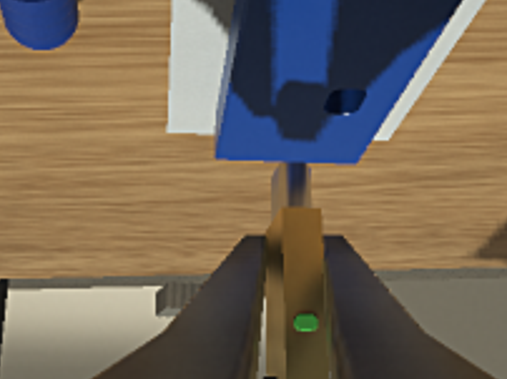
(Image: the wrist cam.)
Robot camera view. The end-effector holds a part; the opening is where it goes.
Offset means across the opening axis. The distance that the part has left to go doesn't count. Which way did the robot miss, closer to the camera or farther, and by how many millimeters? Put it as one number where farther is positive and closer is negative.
-9.1 mm
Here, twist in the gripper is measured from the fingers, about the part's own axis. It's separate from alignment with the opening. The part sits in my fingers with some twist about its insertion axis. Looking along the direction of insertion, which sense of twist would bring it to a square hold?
Counterclockwise
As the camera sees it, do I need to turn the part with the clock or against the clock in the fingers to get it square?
against
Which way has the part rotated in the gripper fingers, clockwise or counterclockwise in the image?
Clockwise
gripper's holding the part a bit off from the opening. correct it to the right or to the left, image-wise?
to the right
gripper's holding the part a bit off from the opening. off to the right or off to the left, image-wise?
to the left
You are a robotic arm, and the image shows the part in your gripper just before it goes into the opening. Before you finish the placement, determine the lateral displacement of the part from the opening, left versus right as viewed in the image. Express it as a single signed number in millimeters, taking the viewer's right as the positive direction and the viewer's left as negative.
-9.0 mm
